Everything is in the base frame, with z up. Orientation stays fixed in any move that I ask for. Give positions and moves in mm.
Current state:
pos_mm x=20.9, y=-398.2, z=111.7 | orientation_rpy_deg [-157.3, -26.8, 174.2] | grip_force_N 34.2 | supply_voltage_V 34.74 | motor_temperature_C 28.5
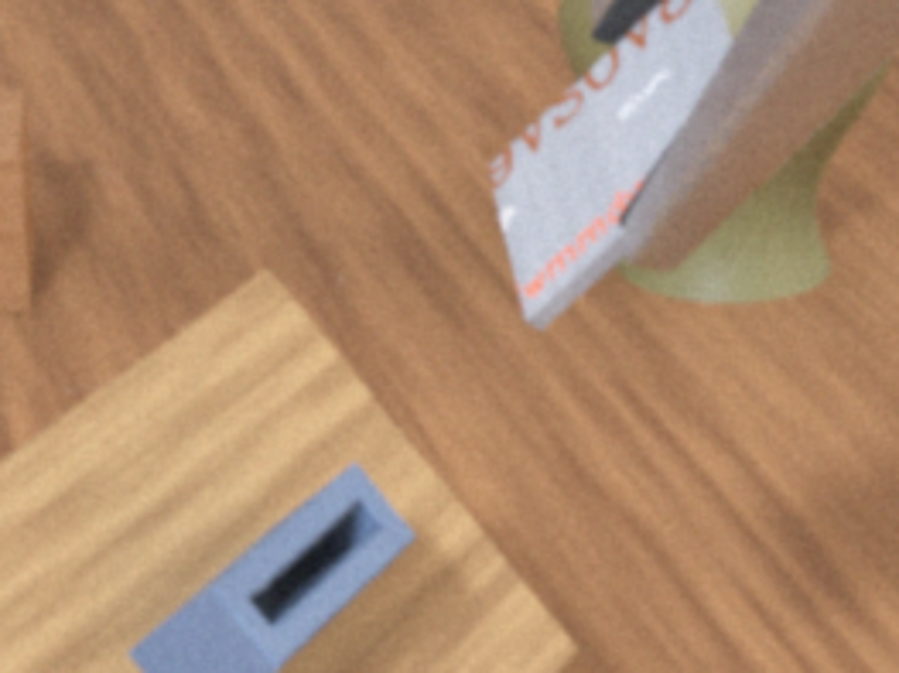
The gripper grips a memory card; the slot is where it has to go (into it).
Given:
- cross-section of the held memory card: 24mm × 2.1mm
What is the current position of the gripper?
x=20.9, y=-398.2, z=111.7
